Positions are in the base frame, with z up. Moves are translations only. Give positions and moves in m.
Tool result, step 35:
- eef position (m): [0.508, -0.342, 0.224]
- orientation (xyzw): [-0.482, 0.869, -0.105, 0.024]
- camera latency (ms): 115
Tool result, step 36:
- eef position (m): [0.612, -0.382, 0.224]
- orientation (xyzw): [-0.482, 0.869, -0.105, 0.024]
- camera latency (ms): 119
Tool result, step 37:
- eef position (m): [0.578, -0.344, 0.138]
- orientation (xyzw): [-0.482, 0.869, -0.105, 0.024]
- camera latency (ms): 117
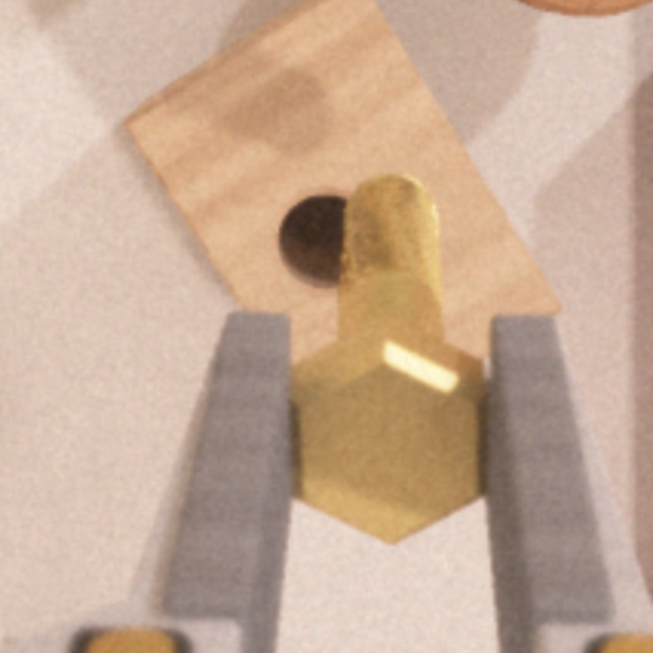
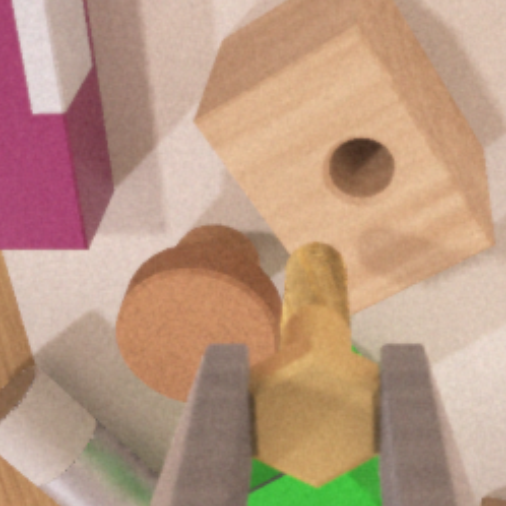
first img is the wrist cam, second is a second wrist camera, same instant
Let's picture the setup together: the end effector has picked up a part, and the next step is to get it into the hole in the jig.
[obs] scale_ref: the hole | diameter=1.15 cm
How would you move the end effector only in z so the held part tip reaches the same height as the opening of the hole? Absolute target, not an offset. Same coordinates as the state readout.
[0.578, -0.344, 0.115]
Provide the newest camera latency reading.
117 ms
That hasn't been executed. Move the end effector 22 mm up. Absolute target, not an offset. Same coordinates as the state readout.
[0.578, -0.344, 0.160]
